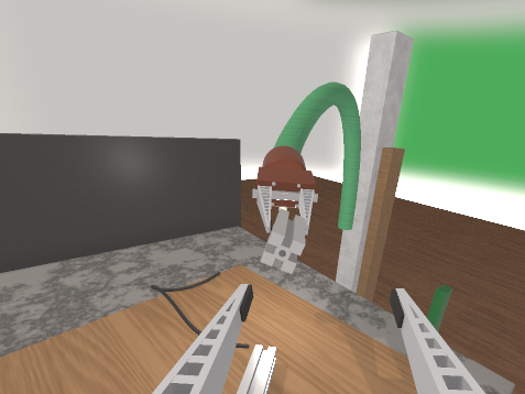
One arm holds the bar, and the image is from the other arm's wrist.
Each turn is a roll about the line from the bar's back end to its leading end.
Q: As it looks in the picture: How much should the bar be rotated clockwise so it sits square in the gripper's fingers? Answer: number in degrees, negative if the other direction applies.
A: -18

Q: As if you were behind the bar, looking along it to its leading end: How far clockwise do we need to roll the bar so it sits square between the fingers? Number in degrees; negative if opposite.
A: +18

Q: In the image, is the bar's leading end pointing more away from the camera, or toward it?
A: toward
